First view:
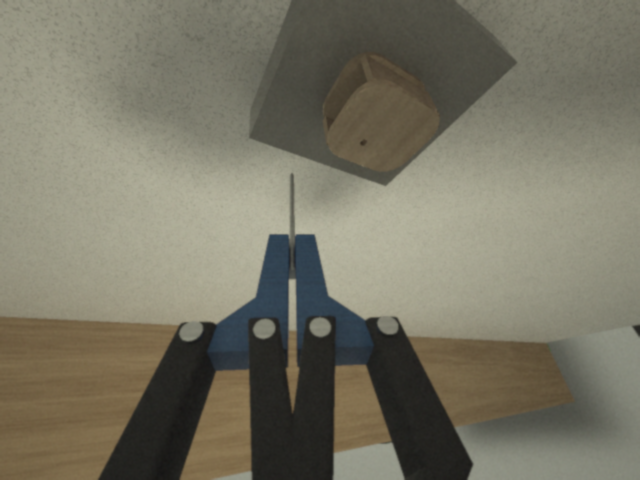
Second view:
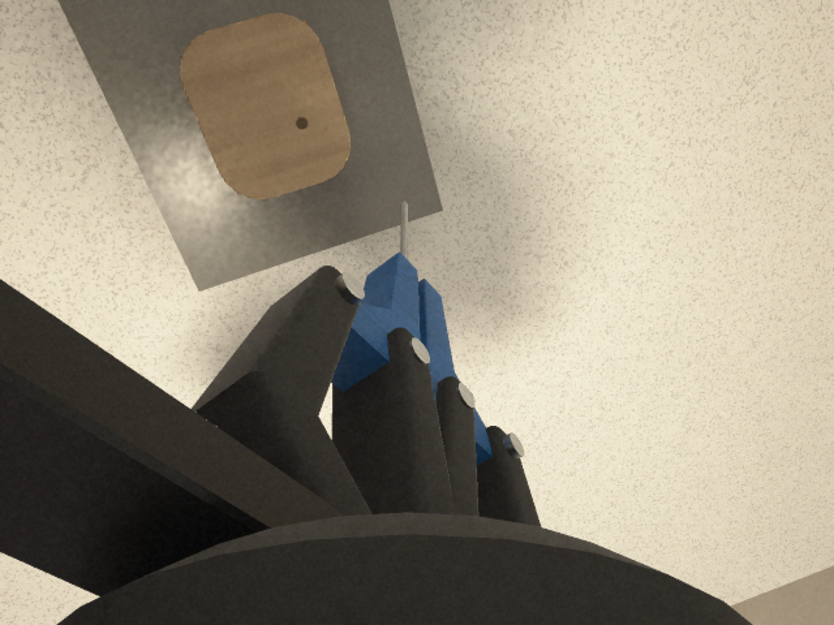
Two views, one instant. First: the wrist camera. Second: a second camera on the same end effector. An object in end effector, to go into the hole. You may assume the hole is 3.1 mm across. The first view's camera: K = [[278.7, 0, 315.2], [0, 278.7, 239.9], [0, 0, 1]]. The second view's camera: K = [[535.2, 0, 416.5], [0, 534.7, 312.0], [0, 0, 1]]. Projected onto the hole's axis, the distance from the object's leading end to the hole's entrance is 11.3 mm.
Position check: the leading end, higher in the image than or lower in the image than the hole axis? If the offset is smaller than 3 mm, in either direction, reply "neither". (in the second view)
Lower
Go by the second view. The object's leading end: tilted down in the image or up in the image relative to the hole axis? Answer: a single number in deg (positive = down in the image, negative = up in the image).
-13
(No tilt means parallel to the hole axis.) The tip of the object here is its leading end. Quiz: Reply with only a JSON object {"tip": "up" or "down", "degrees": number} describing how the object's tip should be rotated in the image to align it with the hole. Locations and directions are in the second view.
{"tip": "down", "degrees": 13}
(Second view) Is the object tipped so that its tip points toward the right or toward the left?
Its tip points toward the right.
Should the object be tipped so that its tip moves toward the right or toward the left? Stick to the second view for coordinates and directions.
Its tip should move toward the left.
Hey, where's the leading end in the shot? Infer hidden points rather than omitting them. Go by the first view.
[291, 172]
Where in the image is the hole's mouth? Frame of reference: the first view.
[363, 142]
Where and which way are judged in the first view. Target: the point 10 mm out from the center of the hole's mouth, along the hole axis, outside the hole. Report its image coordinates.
[367, 158]
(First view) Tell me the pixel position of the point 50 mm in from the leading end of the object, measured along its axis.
[292, 250]
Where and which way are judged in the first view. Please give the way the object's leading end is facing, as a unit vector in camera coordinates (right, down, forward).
[-0.06, -0.67, 0.74]
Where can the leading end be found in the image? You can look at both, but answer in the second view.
[404, 201]
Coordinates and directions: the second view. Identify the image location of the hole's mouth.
[301, 123]
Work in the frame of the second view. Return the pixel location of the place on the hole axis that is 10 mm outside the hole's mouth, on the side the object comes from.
[302, 125]
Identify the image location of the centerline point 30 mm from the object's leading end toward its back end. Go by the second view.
[404, 249]
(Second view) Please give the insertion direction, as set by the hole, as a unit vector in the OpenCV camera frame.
[-0.21, -0.36, 0.91]
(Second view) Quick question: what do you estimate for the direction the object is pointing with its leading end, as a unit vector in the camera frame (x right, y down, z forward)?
[-0.02, -0.56, 0.83]
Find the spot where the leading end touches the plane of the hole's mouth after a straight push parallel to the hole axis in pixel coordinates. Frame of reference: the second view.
[397, 195]
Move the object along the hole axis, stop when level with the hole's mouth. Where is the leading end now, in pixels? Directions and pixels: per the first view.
[290, 155]
